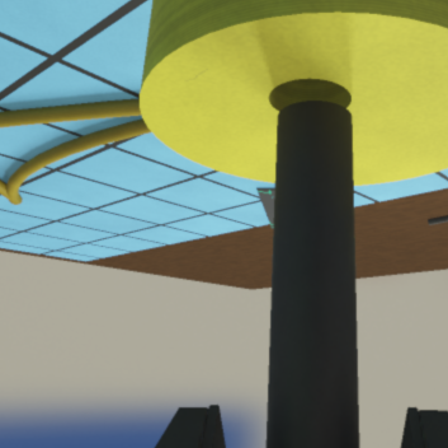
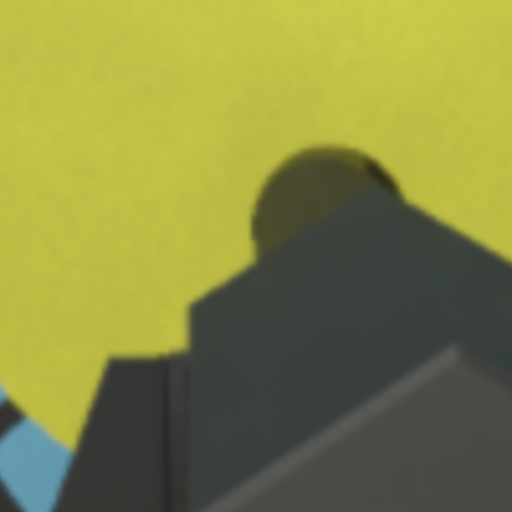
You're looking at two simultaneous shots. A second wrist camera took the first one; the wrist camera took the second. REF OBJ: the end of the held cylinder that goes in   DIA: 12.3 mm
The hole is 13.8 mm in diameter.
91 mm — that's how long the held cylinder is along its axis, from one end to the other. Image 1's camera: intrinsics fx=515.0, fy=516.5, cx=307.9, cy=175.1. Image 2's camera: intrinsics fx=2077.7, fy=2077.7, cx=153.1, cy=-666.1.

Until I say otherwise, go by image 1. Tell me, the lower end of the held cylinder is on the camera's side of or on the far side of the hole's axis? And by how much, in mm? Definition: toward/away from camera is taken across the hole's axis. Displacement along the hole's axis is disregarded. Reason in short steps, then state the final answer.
Tip at (314, 118), hole at (310, 100)
Gap along the axis ≈ 3.3 mm
Pushed straight in, it lands at (314, 100)
Its miss has a component of 0.5 px away from the camera
Scale that way ≈ 2.87 px/mm
Offset = 0.5 / 2.87 = 0.2 mm
Final answer: 0.2 mm to the far side
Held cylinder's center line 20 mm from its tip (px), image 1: (314, 238)
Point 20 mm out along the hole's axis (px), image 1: (309, 216)
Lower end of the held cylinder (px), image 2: (324, 235)
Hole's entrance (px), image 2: (331, 229)
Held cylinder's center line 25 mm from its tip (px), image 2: (348, 307)
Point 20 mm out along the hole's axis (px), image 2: (350, 280)
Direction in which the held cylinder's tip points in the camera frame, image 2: [0.01, 0.21, 0.98]
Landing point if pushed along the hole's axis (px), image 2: (322, 227)
